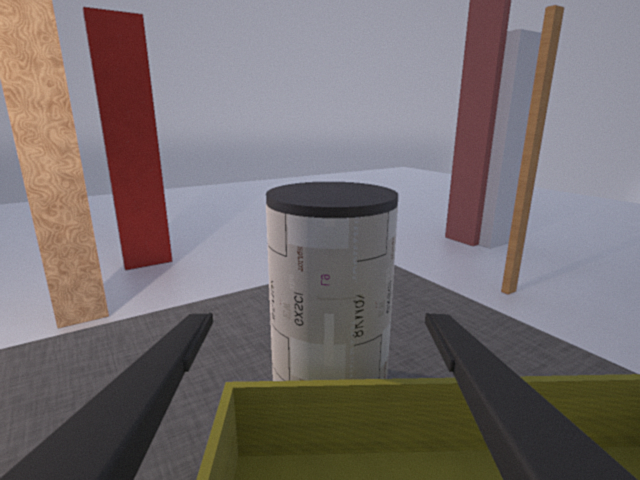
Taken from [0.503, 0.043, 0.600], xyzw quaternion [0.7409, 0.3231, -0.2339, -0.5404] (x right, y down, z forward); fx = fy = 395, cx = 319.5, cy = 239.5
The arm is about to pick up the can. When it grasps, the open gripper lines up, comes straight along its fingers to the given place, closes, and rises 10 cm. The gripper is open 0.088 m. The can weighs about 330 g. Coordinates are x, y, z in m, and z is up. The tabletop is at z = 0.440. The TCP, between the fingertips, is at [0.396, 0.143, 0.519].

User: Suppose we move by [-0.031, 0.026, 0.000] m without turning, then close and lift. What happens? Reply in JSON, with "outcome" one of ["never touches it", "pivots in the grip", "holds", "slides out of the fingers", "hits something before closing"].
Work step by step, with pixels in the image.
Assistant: Open fingertips: [230, 277] and [401, 277]
Their height above the table: 0.079 m
Way in: clear.
The fingers overlap it by 0.024 m from their tips.
Width at the pads: 0.062 m
Once gripped, the pads press on it about 20° from head-on.
Weight: about 330 g
Center of mass: [330, 301]
The pads can hold that.
Answer: {"outcome": "holds"}
